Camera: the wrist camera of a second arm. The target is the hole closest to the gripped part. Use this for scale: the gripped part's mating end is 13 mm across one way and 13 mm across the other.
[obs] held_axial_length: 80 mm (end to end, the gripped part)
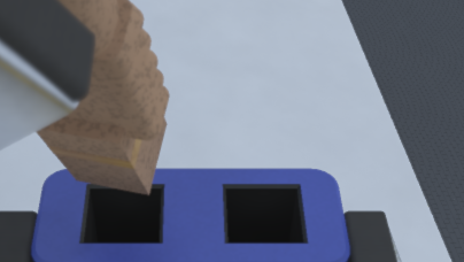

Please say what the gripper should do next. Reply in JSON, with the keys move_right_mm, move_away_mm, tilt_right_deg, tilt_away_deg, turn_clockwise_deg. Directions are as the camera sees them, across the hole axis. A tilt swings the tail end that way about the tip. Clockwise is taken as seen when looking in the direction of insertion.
{"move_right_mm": -0.9, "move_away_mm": -4.1, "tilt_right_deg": 10, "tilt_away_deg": 26, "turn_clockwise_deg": -15}
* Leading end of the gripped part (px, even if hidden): (122, 153)
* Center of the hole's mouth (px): (123, 212)
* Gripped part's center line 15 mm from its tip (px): (102, 119)
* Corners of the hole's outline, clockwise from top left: (89, 186), (161, 186), (159, 240), (83, 240)
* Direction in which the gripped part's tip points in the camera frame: [0.11, 0.23, 0.97]
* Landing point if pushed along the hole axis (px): (126, 195)
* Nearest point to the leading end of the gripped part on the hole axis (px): (119, 170)
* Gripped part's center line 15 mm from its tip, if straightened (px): (116, 83)
